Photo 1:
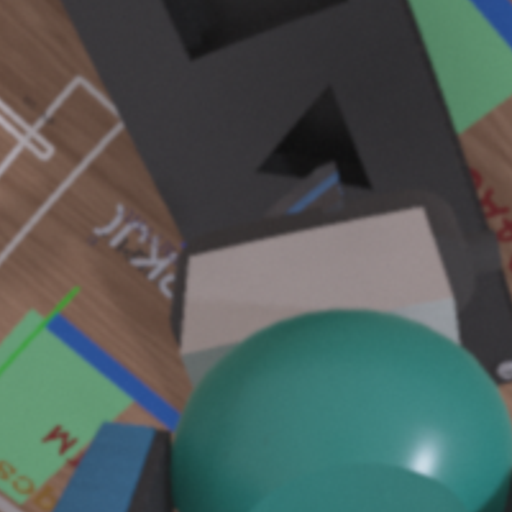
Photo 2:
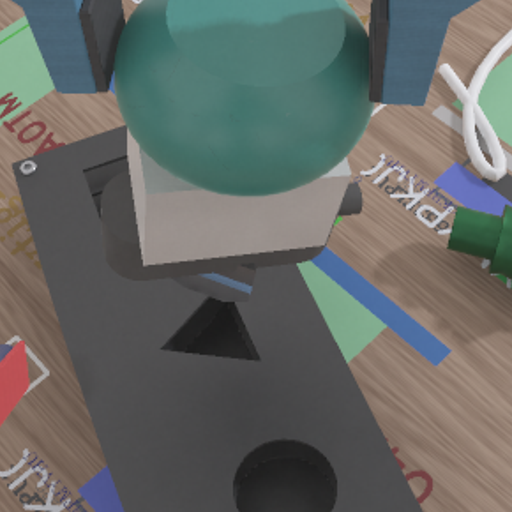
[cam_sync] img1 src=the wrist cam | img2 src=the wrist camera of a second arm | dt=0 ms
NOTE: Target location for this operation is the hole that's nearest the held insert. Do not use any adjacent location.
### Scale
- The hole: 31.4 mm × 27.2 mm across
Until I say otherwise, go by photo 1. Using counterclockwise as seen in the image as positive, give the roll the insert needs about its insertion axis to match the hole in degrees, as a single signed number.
11
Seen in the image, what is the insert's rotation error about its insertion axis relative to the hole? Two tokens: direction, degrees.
clockwise 11
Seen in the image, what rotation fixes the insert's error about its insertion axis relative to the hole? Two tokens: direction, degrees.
anticlockwise 11
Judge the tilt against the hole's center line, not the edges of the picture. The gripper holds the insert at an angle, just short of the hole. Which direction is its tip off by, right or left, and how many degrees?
Left, 10 degrees
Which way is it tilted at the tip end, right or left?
left
